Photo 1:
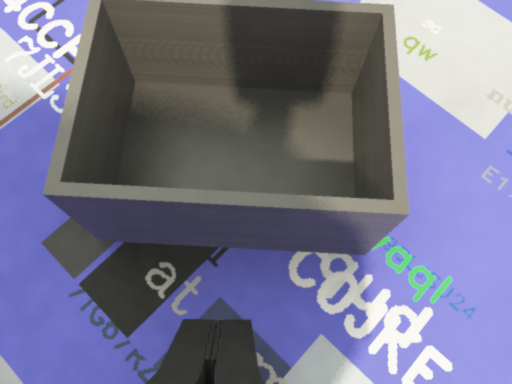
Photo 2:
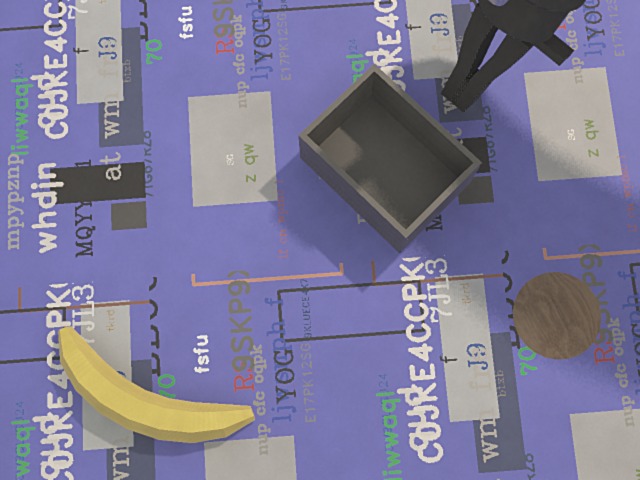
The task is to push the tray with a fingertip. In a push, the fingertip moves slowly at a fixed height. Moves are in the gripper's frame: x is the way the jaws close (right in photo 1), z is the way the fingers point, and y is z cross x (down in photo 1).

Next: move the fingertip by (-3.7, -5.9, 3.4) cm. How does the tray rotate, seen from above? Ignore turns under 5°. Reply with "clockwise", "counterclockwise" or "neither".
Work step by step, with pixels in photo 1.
The push goes from (217, 349) to (123, 155).
In photo 1, it goes mostly up.
The center of mass is at (237, 137). Projected to the push's height, it's at (237, 143).
The push's line passes left of the center of mass.
Pushing up, left of the center of mass, turns it clockwise.
Answer: clockwise
